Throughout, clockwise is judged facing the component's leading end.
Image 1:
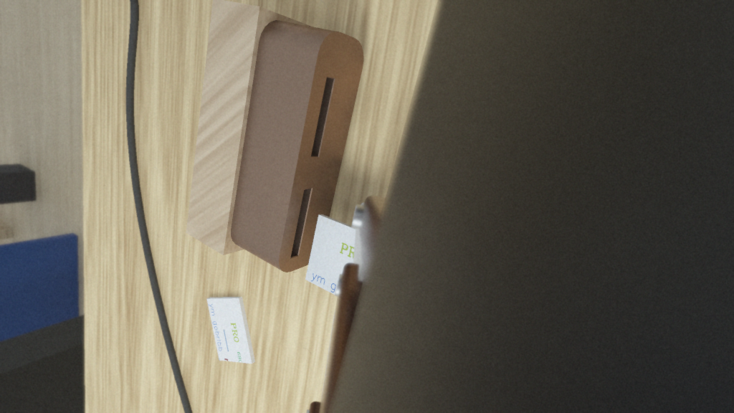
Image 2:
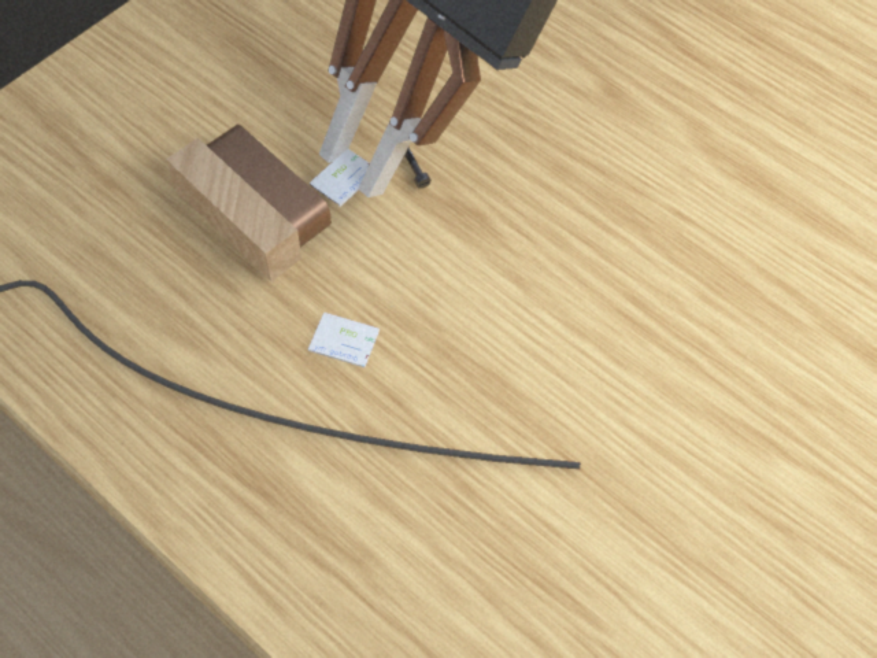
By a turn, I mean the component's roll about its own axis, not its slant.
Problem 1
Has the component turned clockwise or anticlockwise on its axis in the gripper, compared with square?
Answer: Anticlockwise

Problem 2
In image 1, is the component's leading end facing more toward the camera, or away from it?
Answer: Away
